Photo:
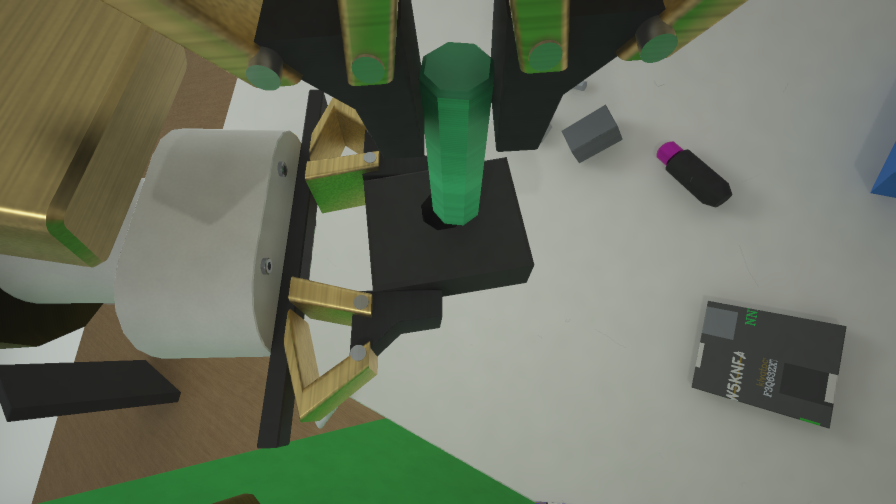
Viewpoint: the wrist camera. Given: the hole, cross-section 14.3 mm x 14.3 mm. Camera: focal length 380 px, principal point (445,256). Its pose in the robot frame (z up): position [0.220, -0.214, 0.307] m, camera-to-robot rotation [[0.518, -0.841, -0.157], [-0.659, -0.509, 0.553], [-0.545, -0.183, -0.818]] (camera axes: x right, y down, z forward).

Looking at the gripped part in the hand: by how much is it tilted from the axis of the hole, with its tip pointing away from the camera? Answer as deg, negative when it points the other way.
0
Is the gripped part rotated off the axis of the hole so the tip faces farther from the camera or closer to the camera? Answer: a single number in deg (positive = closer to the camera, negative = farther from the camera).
0
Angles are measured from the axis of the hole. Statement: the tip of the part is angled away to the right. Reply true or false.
false
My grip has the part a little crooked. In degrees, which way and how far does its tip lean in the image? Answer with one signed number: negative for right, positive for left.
2°
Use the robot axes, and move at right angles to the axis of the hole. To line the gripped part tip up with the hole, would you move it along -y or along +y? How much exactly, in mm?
4.3 mm +y
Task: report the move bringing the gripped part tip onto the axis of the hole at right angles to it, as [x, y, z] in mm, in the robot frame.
[-1.3, 4.3, 2.0]
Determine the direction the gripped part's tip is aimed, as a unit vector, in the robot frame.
[-0.45, 0.31, -0.84]
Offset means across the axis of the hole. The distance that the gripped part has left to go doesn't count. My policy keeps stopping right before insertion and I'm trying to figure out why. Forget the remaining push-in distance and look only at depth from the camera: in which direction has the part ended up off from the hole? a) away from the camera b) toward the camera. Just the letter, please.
b
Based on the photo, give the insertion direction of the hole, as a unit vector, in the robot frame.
[-0.42, 0.29, -0.86]
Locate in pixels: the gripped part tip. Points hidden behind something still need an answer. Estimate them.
(456,206)
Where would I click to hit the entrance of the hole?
(443,209)
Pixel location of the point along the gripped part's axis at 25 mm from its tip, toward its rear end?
(456,158)
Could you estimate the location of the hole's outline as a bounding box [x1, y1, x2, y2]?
[421, 190, 465, 229]
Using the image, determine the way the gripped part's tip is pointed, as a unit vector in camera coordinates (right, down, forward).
[0.02, 0.37, 0.93]
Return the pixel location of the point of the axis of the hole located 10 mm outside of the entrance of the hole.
(440,194)
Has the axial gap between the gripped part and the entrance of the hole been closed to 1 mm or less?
no
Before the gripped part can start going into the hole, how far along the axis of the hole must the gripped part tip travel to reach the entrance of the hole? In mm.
5.3 mm
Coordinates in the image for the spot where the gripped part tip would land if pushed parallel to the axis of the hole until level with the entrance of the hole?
(457,213)
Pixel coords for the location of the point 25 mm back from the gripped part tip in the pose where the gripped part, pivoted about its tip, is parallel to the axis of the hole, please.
(452,158)
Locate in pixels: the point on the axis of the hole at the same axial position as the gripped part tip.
(442,201)
